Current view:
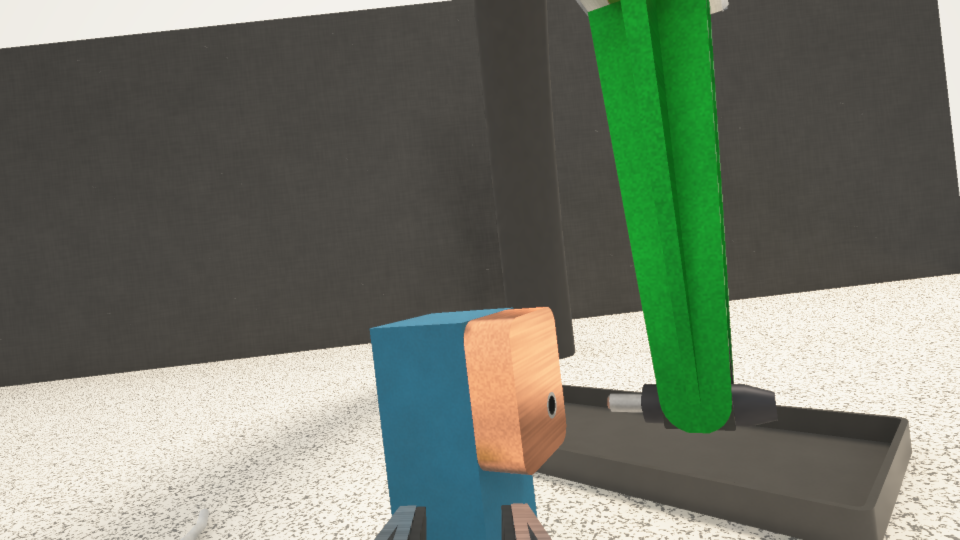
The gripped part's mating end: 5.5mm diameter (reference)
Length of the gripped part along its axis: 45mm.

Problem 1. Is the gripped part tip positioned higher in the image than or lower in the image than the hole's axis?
higher

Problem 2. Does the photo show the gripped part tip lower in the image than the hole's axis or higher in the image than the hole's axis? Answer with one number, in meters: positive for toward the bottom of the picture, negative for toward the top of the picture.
-0.0012
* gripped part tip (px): (608, 402)
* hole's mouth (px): (551, 405)
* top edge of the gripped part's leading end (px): (608, 396)
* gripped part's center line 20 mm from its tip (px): (677, 403)
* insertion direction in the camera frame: [-0.88, 0.10, 0.47]
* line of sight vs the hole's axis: 69°
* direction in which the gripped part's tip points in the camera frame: [-0.88, 0.10, 0.47]
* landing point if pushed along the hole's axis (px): (551, 401)
